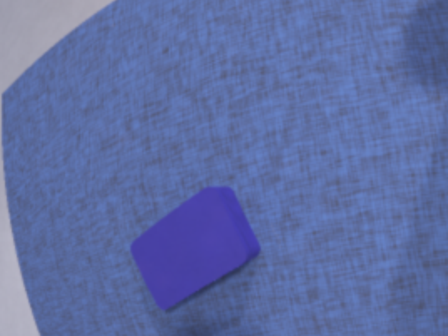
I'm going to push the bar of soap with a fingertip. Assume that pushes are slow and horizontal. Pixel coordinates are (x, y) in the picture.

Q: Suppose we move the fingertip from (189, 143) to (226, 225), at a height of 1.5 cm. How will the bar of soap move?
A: It slides, and turns clockwise by about 30° (seen from above).
